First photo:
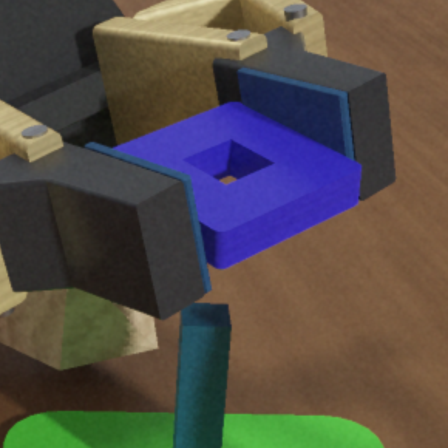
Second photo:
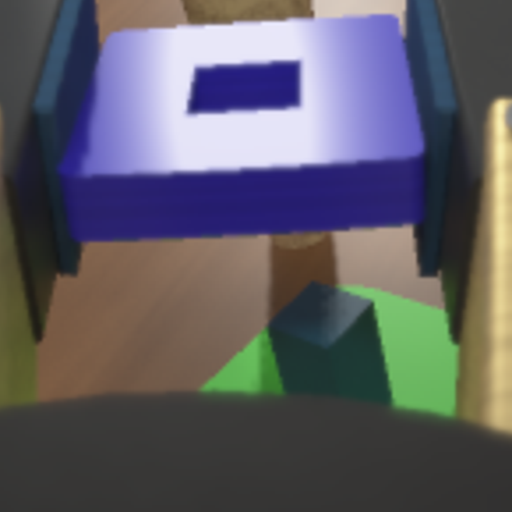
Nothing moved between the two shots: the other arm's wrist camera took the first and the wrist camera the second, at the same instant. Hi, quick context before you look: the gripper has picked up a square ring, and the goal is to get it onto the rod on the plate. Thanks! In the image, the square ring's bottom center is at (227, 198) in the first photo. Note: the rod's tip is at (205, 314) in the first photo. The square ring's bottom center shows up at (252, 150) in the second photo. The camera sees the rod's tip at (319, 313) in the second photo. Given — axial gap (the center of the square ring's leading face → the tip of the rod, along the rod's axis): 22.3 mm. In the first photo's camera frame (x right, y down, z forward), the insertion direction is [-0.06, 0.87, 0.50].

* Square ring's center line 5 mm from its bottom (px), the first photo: (228, 173)
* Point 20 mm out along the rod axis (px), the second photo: (285, 166)

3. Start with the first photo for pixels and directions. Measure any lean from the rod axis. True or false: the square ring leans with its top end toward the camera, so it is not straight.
True

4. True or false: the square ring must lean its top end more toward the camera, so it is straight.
False

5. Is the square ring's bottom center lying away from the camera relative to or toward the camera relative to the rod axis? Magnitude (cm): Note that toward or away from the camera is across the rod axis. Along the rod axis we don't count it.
0.2 cm away
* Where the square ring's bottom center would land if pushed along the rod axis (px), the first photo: (219, 310)
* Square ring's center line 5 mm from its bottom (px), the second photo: (247, 106)

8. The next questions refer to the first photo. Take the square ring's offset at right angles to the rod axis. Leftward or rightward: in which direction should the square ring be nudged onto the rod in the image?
Leftward

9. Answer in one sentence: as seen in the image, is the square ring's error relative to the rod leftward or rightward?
Its error is rightward.

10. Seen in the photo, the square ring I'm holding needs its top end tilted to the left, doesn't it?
No

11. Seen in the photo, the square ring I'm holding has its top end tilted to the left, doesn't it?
Yes
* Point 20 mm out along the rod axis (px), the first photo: (212, 213)
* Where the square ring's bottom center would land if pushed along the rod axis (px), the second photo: (293, 315)
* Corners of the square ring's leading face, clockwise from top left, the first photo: (95, 192), (234, 135), (361, 203), (220, 272)
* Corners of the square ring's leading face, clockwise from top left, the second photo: (117, 89), (399, 71), (427, 226), (67, 245)
